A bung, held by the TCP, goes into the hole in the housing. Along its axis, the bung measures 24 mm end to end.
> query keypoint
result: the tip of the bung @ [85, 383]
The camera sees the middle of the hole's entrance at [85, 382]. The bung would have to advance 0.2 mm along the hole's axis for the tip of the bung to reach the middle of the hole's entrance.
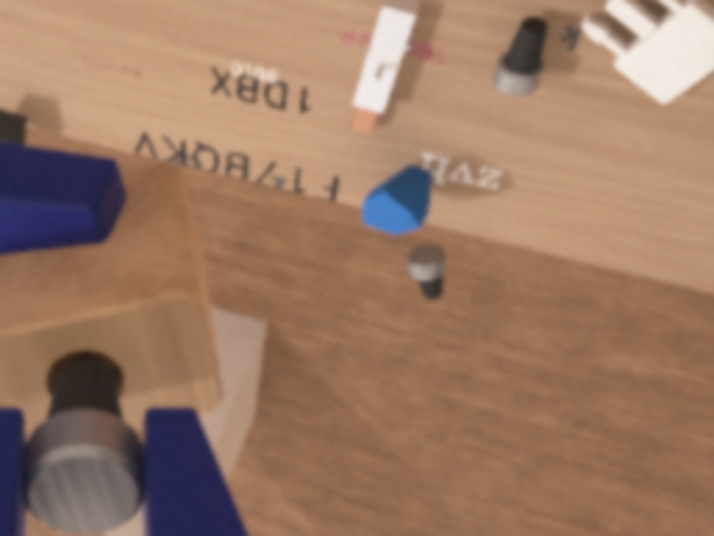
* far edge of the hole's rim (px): [85, 413]
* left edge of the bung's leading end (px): [55, 382]
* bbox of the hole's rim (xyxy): [46, 350, 124, 413]
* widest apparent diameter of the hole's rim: 79 px
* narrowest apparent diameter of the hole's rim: 63 px
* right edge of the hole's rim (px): [125, 383]
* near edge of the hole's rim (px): [86, 350]
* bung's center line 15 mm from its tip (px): [84, 452]
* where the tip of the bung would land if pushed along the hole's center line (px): [85, 382]
